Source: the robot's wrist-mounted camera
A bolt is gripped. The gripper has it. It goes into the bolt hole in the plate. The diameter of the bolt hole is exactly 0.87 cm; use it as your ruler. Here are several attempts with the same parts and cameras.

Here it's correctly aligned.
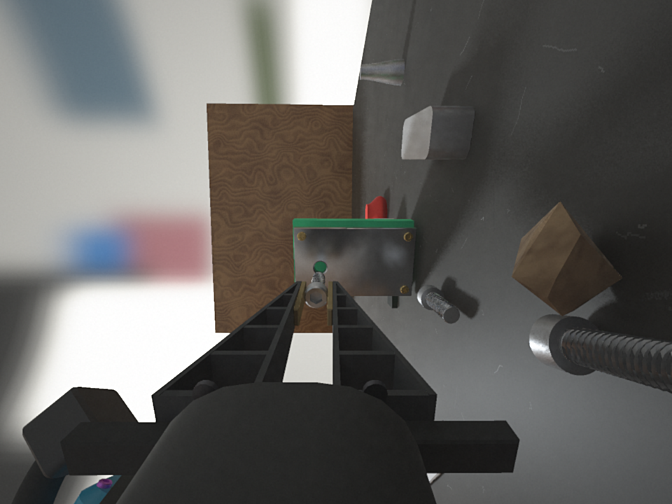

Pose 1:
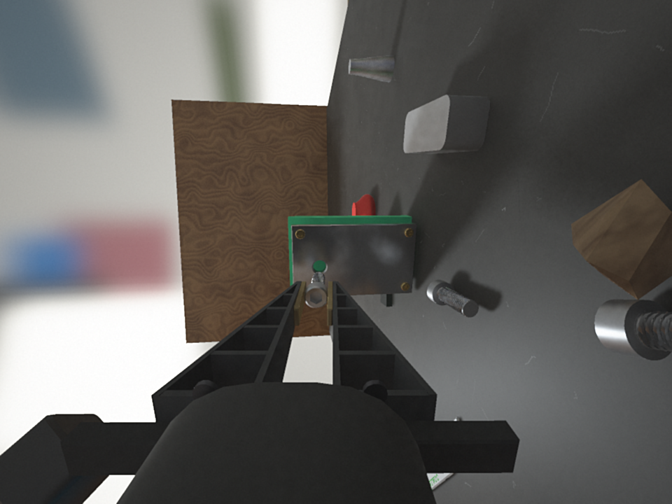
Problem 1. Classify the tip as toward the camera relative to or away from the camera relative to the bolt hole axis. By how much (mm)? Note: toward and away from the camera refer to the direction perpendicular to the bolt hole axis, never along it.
3.0 mm away
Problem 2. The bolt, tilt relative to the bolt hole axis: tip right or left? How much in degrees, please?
6 degrees right
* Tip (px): (318, 277)
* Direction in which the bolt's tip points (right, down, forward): [-0.01, -0.24, 0.97]
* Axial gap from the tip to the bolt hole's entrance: 11.9 mm

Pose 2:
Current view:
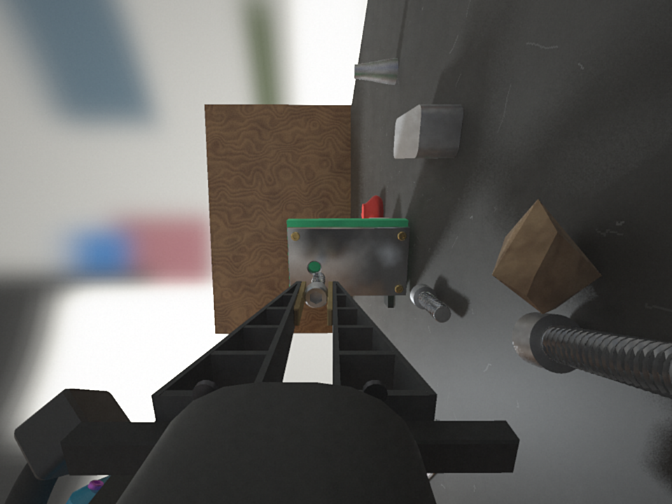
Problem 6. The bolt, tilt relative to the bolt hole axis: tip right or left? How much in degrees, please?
0 degrees
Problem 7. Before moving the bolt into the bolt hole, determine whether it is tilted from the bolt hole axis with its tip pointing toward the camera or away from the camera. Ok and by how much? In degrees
0 degrees
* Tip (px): (318, 277)
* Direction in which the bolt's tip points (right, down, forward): [-0.01, -0.24, 0.97]
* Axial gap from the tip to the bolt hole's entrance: 20.6 mm

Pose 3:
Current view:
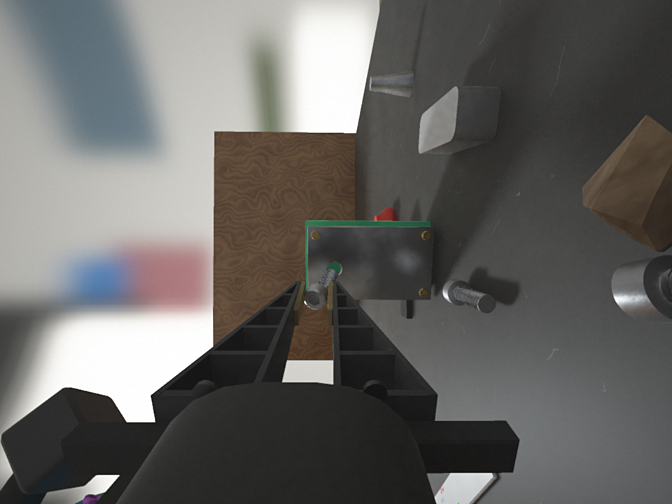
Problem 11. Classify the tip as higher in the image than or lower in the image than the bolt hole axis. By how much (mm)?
1.2 mm lower
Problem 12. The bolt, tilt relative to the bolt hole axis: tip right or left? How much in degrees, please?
18 degrees right
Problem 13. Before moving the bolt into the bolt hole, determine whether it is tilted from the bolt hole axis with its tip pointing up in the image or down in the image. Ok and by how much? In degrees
13 degrees up
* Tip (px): (332, 274)
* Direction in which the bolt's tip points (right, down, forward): [0.30, -0.35, 0.89]
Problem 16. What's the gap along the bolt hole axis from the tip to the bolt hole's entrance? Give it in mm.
Can't tell exactly when looking along the axis: roughly 0 to 17 mm. A side view would settle it.

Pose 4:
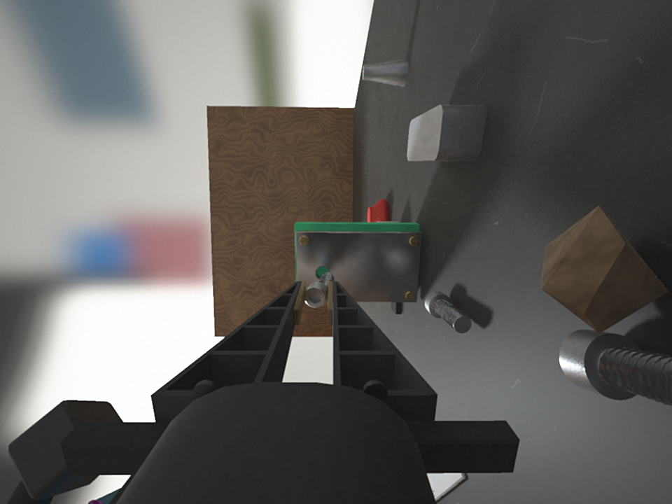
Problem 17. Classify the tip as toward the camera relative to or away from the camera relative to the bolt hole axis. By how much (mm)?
1.6 mm toward
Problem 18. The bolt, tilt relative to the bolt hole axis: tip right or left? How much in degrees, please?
12 degrees right
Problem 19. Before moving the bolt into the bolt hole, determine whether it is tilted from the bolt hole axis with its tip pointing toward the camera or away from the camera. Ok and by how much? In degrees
1 degree toward
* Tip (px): (328, 278)
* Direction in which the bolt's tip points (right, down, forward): [0.20, -0.24, 0.95]
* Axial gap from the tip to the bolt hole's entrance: 14.1 mm
